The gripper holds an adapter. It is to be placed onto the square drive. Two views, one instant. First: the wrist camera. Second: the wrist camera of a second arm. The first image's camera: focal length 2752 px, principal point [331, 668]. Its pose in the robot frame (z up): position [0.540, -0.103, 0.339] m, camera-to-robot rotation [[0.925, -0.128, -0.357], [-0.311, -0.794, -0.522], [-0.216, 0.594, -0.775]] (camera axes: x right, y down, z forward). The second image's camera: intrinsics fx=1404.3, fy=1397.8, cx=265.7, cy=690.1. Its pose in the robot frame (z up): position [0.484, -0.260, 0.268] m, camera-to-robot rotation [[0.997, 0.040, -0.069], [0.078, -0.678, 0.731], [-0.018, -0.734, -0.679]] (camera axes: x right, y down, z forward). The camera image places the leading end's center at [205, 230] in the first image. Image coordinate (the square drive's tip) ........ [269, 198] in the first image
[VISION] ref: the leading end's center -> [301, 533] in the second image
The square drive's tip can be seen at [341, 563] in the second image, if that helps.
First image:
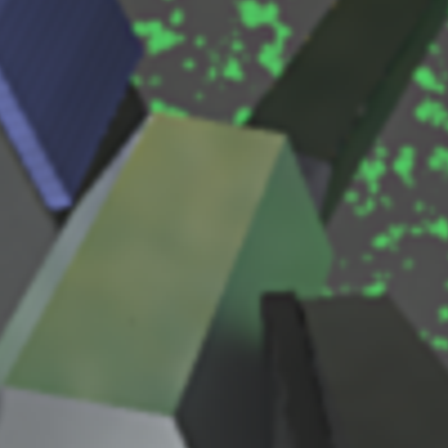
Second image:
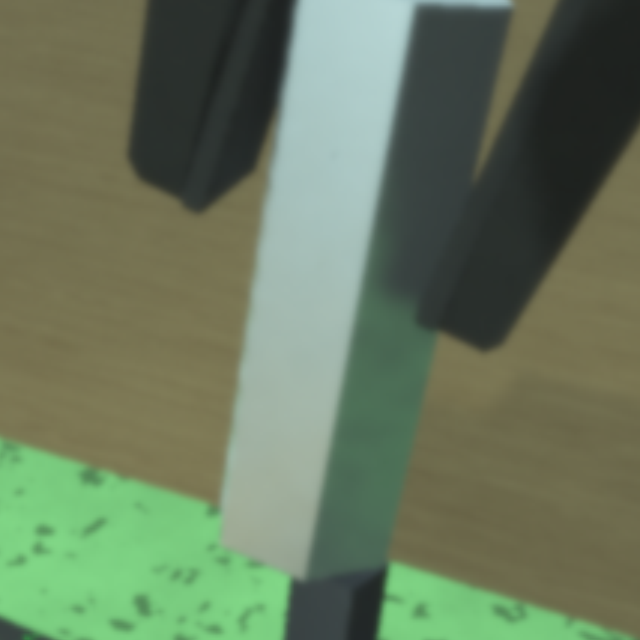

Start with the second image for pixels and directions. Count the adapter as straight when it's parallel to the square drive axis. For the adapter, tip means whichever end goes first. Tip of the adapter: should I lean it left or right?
Right.
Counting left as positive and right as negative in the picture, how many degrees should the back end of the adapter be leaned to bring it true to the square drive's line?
3°
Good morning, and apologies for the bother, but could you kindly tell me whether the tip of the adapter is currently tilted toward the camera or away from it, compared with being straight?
Away
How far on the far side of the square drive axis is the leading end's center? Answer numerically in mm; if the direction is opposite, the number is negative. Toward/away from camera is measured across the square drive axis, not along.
-0.4
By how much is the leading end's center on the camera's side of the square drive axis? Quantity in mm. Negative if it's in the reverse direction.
0.4
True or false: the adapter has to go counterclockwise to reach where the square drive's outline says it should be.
False.
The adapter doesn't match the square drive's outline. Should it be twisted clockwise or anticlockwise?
clockwise
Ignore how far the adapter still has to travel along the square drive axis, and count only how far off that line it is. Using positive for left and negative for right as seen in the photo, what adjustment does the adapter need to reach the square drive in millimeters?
-3.6 mm
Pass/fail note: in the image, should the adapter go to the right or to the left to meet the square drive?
To the right
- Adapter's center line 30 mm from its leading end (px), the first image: [117, 428]
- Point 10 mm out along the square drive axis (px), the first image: [235, 250]
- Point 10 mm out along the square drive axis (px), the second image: [356, 454]
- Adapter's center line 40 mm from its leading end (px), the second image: [396, 18]
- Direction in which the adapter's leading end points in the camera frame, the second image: [-0.14, 0.79, 0.59]
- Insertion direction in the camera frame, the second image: [-0.09, 0.83, 0.56]
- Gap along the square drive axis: 2.5 mm
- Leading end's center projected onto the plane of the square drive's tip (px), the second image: [298, 560]
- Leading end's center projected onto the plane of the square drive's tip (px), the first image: [214, 217]
